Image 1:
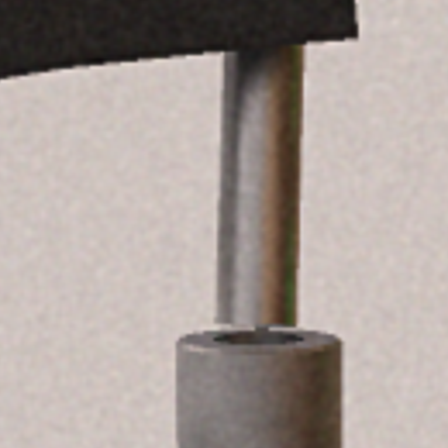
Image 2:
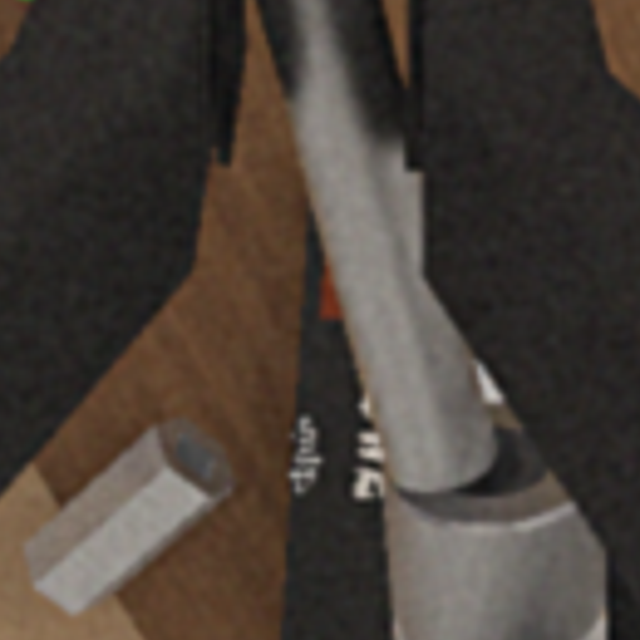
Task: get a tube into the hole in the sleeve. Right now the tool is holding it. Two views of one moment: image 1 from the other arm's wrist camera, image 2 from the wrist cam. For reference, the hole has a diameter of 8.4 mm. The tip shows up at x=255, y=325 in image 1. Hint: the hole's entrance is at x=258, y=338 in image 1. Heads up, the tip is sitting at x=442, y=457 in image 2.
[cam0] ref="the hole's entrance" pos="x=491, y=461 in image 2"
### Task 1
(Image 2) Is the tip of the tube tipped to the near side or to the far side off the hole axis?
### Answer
near side

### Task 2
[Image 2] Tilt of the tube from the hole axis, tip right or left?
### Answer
right

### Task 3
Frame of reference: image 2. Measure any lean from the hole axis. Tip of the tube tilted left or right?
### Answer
Right
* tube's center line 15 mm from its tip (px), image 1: x=260, y=166
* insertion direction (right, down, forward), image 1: [0.00, 0.99, 0.12]
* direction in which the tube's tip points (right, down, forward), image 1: [-0.02, 1.00, -0.04]
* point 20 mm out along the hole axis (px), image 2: x=479, y=219
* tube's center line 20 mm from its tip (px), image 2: x=376, y=216
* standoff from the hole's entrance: 1 mm
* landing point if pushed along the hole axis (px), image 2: x=442, y=466
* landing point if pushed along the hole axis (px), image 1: x=255, y=333

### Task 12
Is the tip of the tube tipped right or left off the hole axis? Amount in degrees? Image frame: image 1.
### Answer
left, 1.8°

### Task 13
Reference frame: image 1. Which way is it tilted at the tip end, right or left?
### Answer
left

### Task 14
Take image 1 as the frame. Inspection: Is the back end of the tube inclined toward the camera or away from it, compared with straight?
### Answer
The back end is inclined 9.4° away from the camera.

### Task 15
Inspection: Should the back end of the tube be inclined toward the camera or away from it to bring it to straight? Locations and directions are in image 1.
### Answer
The back end should be inclined 9.4° toward the camera.
